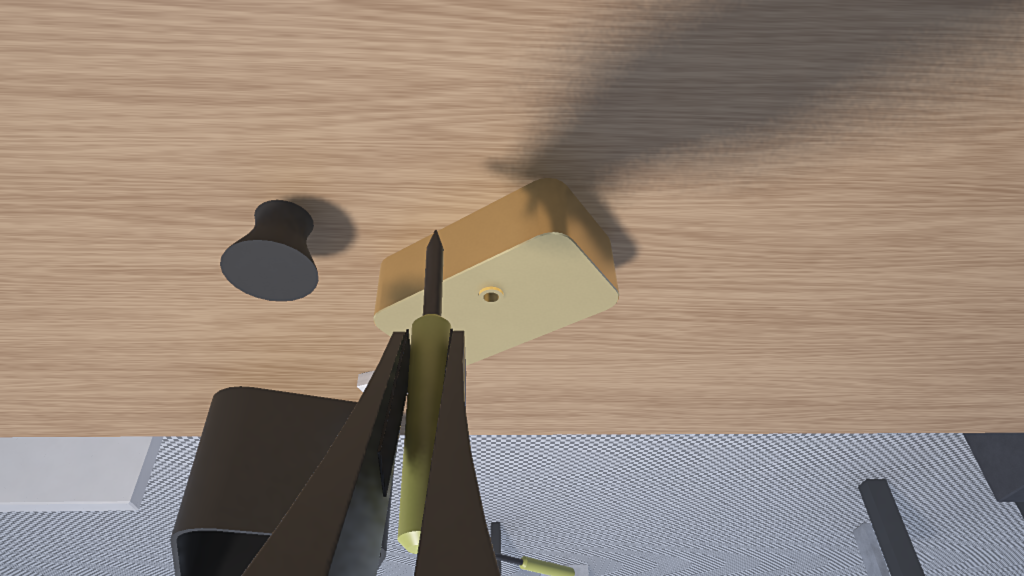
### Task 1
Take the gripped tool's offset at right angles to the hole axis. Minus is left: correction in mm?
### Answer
17.9 mm
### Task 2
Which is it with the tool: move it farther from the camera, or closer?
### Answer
Move it farther from the camera, 40.2 mm.
